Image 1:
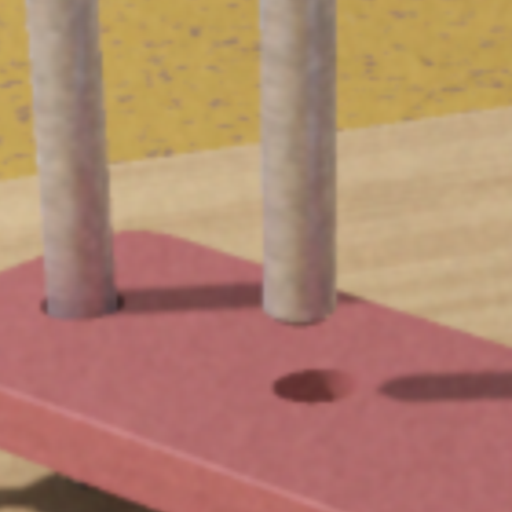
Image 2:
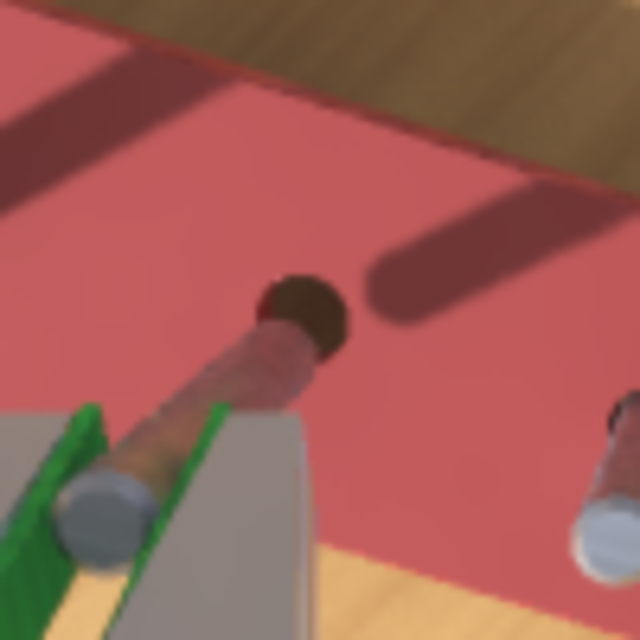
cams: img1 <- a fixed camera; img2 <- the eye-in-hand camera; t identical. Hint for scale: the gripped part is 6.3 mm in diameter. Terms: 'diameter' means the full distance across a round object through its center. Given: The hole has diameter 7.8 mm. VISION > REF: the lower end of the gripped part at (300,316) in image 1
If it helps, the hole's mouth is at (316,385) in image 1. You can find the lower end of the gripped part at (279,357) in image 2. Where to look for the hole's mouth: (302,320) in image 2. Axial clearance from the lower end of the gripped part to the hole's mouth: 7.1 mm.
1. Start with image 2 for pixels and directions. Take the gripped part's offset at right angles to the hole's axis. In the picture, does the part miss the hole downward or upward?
It misses downward in the picture.
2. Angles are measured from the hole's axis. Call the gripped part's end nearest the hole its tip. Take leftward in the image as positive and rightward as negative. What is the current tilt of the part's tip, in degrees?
2°
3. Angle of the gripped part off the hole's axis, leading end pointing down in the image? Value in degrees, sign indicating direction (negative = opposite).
0
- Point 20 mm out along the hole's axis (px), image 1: (306,168)
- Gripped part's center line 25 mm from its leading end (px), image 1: (298,40)
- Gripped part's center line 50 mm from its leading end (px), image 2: (114,517)
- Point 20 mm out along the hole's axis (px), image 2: (242,366)
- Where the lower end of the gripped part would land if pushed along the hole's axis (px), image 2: (299,341)
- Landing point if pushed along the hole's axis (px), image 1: (303,392)
